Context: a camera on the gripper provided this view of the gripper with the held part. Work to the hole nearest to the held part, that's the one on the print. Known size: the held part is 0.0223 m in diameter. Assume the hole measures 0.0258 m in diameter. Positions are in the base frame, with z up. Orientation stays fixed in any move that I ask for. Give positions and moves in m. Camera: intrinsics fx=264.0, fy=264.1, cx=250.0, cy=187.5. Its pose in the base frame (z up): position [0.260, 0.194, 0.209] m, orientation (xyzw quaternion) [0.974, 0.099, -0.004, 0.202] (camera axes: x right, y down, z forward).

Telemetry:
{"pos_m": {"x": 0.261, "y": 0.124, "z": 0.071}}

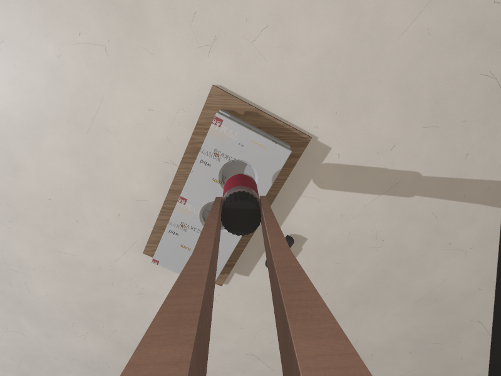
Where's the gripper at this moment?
{"x": 0.261, "y": 0.124, "z": 0.071}
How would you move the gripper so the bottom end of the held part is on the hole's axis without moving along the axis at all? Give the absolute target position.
{"x": 0.258, "y": 0.122, "z": 0.071}
